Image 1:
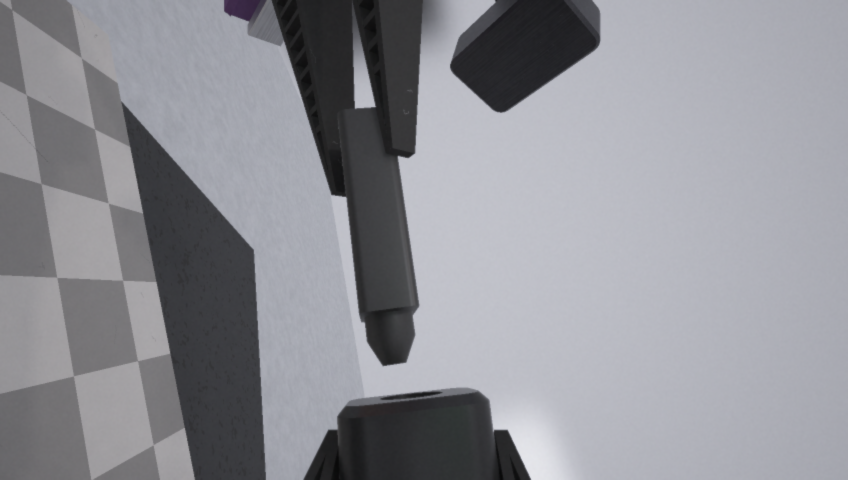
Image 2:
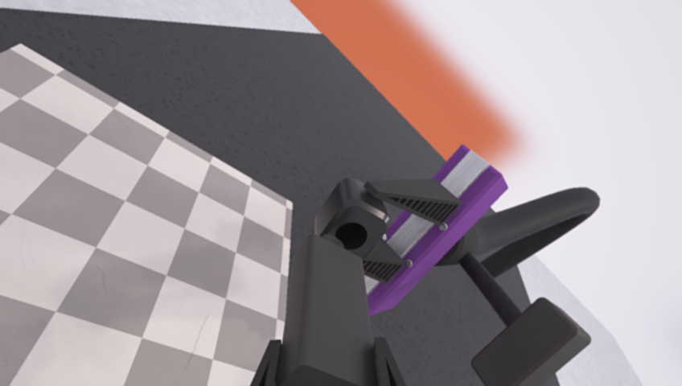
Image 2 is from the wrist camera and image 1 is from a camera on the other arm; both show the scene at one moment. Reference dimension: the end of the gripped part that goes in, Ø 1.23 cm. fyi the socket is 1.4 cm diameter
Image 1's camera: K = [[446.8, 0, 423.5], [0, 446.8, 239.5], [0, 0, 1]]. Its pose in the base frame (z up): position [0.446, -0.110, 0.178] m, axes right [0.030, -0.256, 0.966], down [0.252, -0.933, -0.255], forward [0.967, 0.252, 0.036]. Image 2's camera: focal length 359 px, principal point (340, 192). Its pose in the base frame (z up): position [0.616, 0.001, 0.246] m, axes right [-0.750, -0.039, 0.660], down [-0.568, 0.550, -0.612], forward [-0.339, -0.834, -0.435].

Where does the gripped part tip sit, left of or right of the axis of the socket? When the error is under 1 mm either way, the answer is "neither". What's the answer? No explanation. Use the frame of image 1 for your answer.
left
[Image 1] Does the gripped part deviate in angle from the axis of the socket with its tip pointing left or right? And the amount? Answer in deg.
3° right
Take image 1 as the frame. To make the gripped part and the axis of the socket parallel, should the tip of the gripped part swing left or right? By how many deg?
3° left
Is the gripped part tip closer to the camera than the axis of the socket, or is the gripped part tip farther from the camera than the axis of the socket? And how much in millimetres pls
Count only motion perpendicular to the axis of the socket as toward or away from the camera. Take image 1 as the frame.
9.9 mm farther
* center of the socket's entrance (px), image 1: (411, 395)
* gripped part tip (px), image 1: (394, 364)
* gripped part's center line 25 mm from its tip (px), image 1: (382, 266)
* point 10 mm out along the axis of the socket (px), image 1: (407, 349)
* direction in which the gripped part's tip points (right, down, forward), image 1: [0.15, 0.95, -0.26]
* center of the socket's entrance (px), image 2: (351, 236)
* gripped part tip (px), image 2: (328, 239)
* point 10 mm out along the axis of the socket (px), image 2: (353, 250)
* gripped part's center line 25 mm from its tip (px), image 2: (328, 282)
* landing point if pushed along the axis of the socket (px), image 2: (327, 230)
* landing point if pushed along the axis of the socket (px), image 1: (396, 393)
